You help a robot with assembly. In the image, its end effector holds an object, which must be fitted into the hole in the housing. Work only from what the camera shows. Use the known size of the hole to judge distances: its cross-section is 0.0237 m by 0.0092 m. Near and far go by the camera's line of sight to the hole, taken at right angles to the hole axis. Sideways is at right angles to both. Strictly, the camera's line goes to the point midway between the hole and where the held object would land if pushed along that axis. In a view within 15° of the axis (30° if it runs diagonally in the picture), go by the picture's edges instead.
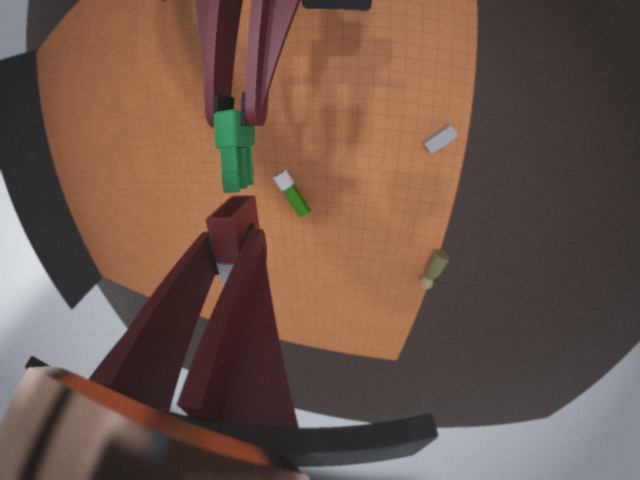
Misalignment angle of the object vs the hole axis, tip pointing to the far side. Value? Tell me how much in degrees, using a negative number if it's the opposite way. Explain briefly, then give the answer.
If it were straight, the object would be seen about 73° from end-on
It's seen about 81° from end-on
Its back end leans 81 - 73 = 8° to the far side, so its tip points to the near side
Answer: -8
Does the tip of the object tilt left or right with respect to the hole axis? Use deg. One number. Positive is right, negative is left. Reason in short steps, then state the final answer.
Tip at (239, 188)
30 mm back along its center line: (235, 125)
If it were straight, that would be at (232, 125)
The difference has a component of 3.7 px right
At about 2.2 px/mm, that's 3.7 / 2.2 = 1.7 mm
Its back end leans asin(1.7 / 30) = 3° that way, so its tip points left
Answer: -3
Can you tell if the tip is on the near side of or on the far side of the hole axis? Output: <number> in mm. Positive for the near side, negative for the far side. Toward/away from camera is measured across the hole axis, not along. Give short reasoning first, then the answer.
Tip at (239, 188), hole at (231, 206)
Gap along the axis ≈ 4.1 mm
Pushed straight in, it lands at (240, 196)
Its miss has a component of 7.8 px to the far side
Scale that way ≈ 0.71 px/mm
Offset = 7.8 / 0.71 = 11.0 mm
Answer: -11.0
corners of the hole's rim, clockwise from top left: (210, 217), (233, 196), (250, 196), (230, 217)
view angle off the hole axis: 70 deg
